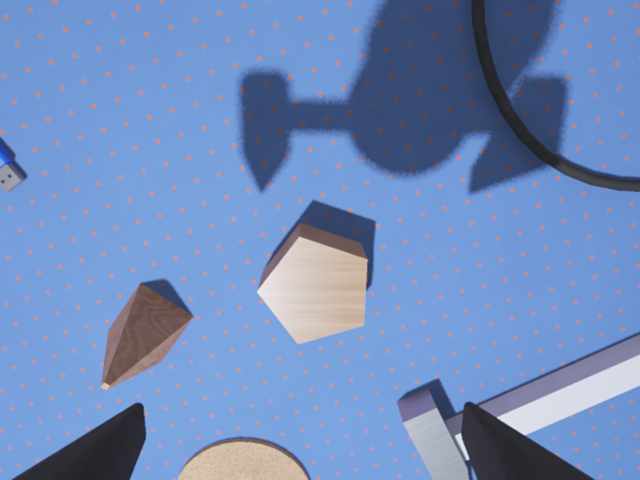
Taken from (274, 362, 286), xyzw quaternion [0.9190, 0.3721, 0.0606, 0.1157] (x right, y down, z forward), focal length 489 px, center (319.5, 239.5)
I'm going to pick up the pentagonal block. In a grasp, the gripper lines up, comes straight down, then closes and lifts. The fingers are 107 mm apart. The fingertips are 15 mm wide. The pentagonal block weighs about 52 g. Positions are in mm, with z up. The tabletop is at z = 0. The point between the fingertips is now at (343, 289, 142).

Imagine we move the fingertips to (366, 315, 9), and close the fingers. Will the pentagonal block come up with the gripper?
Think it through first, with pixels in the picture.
Open fingertips: (274, 277) and (451, 277)
Their height above the table: 9 mm
Way in: a finger hits the pentagonal block at (268, 281).
Answer: No

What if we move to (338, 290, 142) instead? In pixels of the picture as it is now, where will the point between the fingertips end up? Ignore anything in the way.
(295, 406)

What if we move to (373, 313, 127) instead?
(408, 400)

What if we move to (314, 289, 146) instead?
(238, 372)

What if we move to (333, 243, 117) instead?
(208, 438)

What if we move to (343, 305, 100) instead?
(331, 330)

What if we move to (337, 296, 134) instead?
(305, 381)

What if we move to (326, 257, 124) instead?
(213, 413)
